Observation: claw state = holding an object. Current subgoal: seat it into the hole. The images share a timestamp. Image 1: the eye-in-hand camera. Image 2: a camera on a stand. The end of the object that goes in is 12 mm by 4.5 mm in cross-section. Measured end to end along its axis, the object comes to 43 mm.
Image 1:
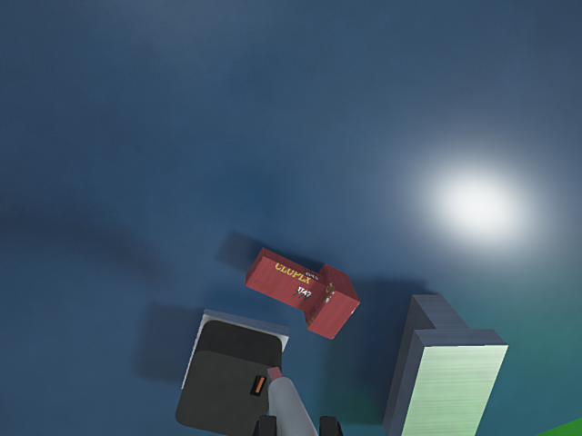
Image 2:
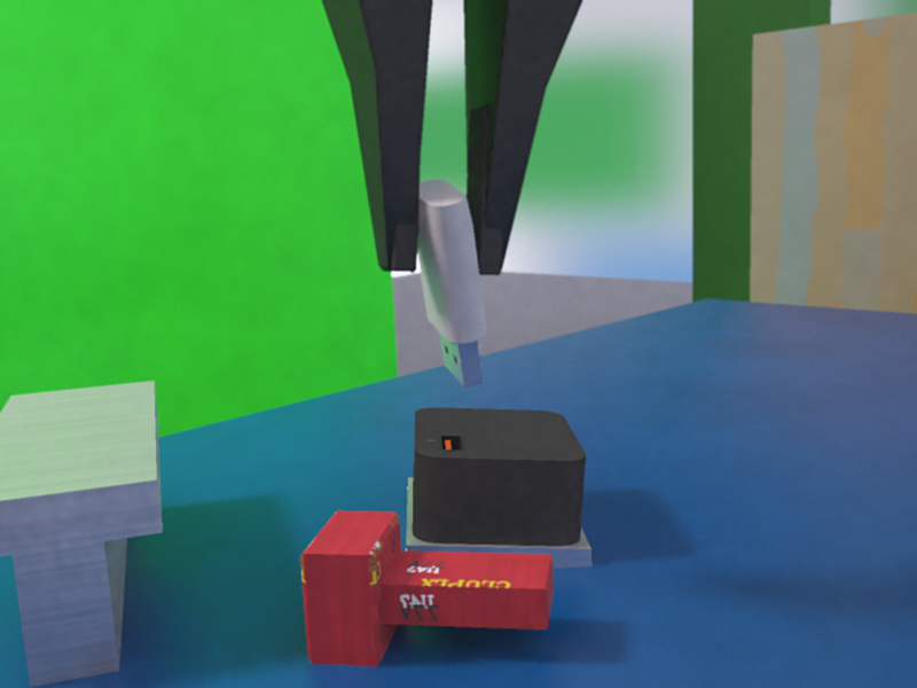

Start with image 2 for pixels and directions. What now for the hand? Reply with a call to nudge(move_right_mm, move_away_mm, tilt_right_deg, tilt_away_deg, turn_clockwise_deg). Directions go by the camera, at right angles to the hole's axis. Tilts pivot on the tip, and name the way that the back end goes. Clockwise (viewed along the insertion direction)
nudge(-2.1, 28.5, 9, 18, 19)
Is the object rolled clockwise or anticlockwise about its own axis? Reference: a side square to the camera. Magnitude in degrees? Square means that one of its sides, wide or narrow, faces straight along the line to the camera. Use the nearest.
Anticlockwise, 18 deg
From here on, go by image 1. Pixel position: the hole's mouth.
(258, 385)
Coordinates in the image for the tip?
(273, 382)
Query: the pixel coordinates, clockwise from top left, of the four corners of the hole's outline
(256, 374), (267, 377), (259, 396), (249, 394)
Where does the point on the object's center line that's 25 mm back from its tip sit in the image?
(291, 426)
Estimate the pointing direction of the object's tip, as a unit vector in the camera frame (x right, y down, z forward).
[-0.28, -0.11, 0.95]
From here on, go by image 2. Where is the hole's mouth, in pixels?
(451, 442)
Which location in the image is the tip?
(463, 373)
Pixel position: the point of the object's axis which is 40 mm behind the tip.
(439, 205)
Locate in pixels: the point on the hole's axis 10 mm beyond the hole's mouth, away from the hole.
(453, 404)
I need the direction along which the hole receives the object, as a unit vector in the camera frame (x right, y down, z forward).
[-0.04, 0.98, 0.18]
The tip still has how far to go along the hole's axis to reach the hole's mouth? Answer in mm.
24.3 mm
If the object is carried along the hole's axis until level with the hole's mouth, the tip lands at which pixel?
(459, 478)
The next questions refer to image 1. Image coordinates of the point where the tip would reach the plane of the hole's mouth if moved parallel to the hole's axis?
(275, 339)
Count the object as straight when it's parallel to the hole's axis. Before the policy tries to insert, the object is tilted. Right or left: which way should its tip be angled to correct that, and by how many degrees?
Right, 14 degrees
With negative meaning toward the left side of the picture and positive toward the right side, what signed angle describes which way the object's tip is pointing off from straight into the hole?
-14°
